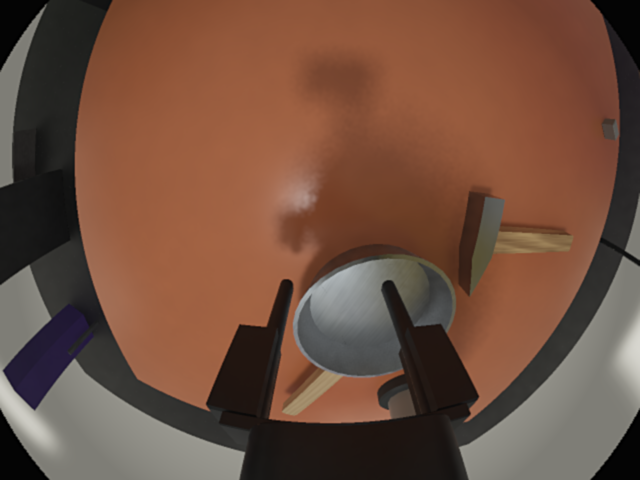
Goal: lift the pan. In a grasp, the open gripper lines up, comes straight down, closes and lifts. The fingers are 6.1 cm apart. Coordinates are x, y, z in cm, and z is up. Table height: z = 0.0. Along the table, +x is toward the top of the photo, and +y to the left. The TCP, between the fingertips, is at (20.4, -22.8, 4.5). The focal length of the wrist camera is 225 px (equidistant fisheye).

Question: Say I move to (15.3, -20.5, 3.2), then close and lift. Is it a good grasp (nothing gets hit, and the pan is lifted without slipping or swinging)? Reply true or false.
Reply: false
